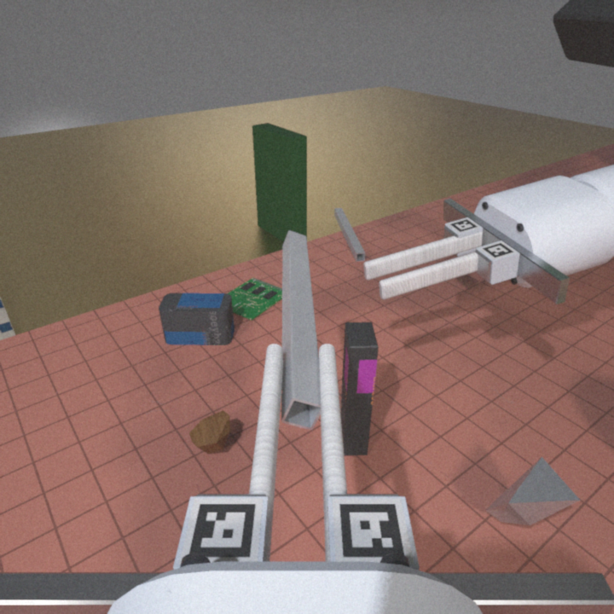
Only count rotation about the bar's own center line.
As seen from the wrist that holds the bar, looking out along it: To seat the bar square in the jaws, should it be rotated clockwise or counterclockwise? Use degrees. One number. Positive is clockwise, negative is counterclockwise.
-21.3
